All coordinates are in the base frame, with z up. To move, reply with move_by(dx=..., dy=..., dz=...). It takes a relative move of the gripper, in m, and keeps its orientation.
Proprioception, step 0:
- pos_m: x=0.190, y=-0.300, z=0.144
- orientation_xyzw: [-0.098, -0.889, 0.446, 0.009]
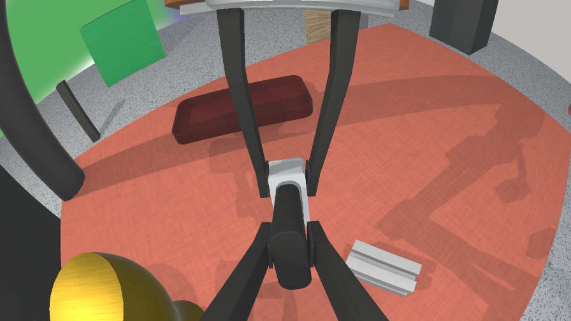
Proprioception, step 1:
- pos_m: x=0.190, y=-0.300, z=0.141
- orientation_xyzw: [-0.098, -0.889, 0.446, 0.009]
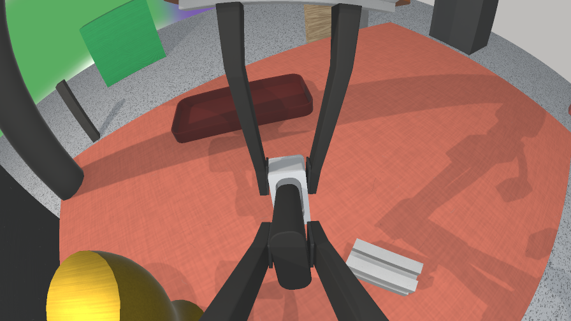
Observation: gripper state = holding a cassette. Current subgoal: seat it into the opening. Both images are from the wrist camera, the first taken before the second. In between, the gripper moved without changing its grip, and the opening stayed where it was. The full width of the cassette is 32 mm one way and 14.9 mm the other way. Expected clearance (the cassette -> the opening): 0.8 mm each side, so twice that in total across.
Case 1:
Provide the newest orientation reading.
[-0.098, -0.889, 0.446, 0.009]
